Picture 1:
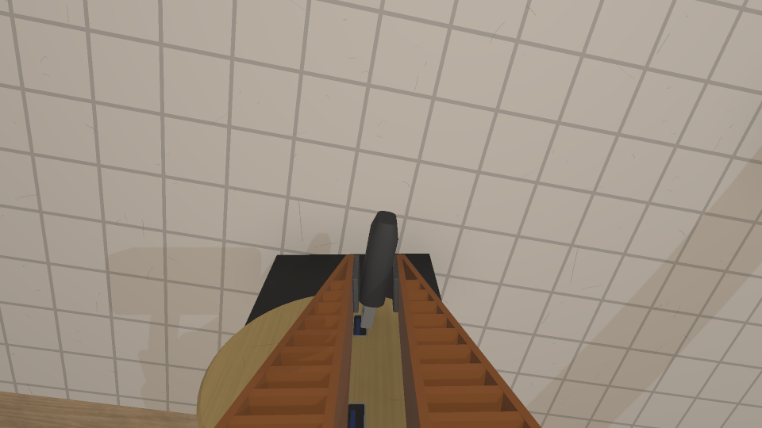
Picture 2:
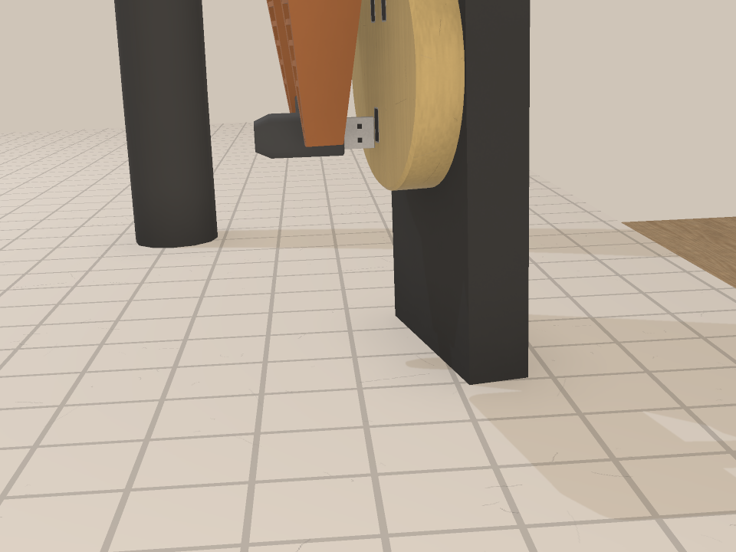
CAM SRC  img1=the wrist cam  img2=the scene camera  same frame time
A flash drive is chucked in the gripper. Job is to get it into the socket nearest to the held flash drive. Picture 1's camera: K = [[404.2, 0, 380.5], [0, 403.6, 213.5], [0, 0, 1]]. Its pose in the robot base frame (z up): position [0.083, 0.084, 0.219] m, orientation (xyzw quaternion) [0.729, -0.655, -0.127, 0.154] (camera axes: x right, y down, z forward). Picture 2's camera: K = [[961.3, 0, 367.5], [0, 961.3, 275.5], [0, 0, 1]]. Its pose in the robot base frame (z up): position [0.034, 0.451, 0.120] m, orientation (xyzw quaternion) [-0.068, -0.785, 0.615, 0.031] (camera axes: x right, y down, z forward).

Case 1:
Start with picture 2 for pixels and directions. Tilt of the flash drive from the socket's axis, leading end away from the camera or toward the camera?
Toward
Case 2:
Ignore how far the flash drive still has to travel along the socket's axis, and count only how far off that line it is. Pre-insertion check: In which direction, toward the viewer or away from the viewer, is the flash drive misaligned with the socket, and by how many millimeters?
Away from the viewer, 2.8 mm
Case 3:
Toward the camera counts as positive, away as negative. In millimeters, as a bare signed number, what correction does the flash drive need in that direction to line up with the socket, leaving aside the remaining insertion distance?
2.8
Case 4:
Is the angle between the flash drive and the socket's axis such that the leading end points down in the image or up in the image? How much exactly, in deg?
Down, 1°
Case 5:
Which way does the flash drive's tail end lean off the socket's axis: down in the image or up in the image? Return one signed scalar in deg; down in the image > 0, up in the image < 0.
-1
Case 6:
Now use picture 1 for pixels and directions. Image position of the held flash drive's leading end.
(366, 319)
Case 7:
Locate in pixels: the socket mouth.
(360, 324)
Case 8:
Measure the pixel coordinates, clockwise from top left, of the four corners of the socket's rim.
(354, 315), (366, 315), (366, 335), (352, 335)
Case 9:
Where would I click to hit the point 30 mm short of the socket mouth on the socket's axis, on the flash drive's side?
(358, 260)
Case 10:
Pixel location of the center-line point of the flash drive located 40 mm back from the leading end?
(384, 233)
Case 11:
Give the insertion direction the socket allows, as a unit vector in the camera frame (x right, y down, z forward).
[0.00, 0.92, 0.39]
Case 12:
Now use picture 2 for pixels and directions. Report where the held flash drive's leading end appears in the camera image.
(373, 132)
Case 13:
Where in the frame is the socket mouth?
(376, 125)
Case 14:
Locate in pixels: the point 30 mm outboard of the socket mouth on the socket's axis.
(300, 129)
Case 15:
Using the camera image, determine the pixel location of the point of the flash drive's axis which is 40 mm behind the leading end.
(271, 136)
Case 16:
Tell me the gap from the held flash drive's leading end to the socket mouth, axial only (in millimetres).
0.5 mm
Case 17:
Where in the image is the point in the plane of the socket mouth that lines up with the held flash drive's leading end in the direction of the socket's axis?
(375, 132)
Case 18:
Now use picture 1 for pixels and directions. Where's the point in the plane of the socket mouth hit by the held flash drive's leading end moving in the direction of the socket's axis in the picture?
(366, 320)
